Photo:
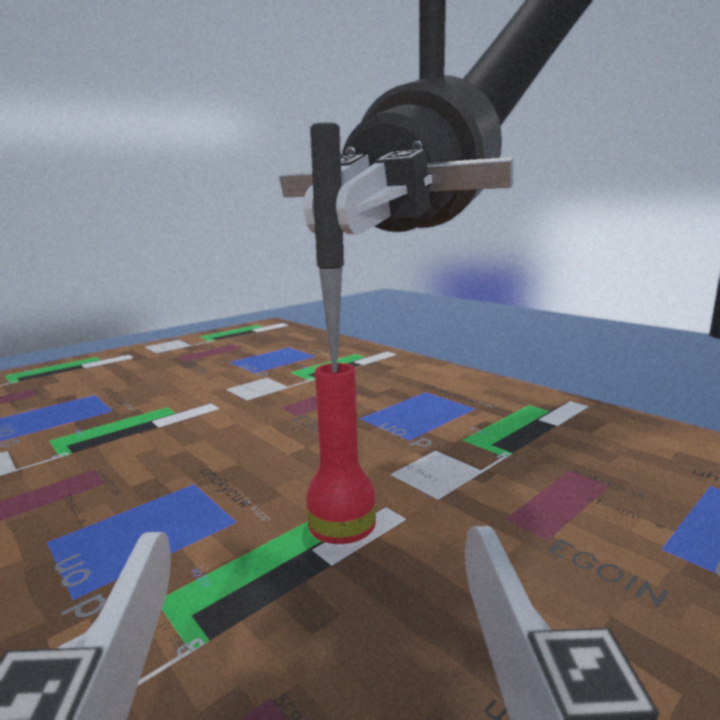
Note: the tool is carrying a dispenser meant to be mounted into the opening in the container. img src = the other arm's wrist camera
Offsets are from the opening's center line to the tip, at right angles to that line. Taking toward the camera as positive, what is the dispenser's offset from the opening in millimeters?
7.3 mm
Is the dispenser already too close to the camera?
Yes
